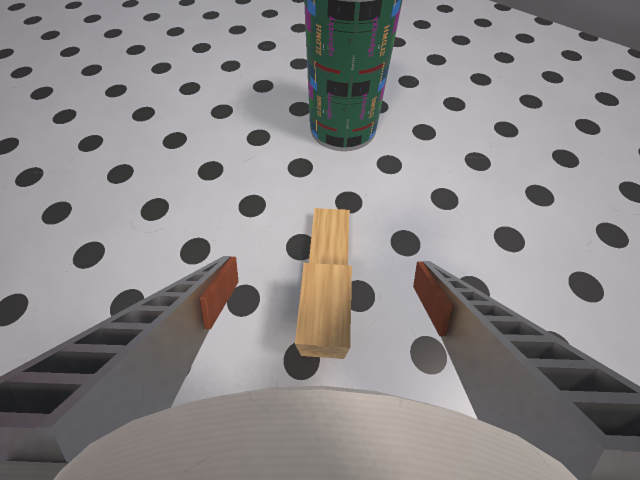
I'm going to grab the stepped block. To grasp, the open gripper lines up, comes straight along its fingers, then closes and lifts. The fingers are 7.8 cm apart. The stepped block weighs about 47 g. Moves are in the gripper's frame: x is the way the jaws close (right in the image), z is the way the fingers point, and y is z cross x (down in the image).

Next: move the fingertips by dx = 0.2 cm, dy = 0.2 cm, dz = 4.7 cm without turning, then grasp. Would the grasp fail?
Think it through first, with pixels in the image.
Open fingertips: (263, 237) and (394, 240)
Their height above the table: 4.8 cm
Way in: clear.
Between the pads: nothing. They close 0.4 cm to the side of it.
Answer: Yes
